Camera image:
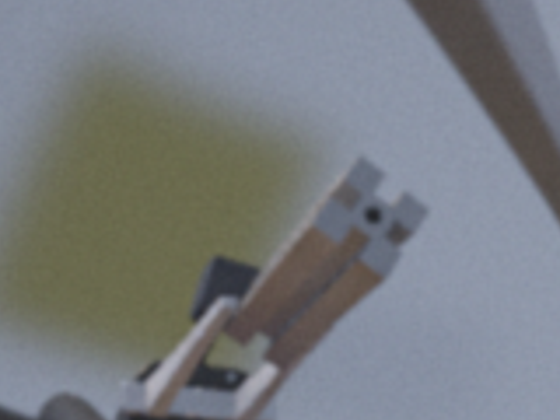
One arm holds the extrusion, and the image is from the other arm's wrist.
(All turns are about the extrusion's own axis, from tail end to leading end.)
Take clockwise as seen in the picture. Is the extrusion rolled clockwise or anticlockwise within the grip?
Clockwise
